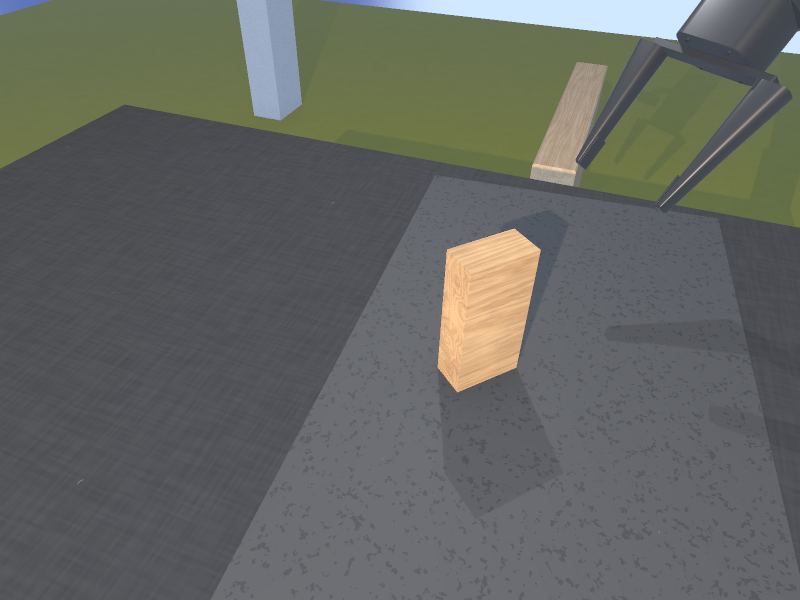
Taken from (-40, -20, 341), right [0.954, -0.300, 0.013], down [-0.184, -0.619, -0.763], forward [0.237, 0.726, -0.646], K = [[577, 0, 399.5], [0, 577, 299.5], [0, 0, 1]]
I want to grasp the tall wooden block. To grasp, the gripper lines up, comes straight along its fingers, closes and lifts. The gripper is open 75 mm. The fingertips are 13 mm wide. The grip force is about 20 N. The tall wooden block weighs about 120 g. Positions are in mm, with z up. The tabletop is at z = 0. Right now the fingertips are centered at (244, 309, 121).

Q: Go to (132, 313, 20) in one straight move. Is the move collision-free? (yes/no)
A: no
